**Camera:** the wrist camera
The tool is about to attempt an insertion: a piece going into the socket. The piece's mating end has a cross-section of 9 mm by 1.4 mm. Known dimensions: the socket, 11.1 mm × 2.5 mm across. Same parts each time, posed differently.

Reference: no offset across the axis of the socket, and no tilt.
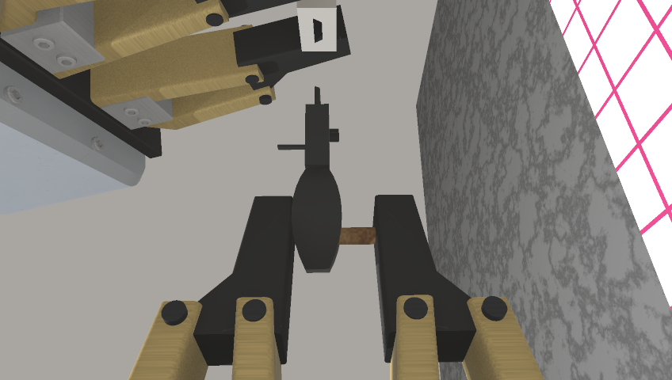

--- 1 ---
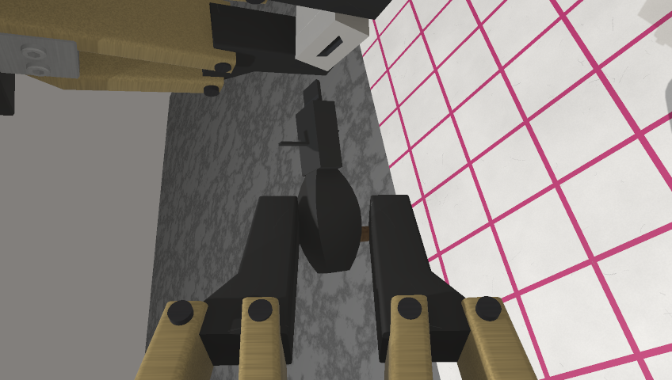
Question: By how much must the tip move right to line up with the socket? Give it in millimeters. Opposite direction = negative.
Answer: 5

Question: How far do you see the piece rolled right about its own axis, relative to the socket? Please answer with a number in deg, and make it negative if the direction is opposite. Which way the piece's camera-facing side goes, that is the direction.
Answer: -8

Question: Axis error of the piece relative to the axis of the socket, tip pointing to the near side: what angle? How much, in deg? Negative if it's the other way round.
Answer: 10
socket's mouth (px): (330, 47)
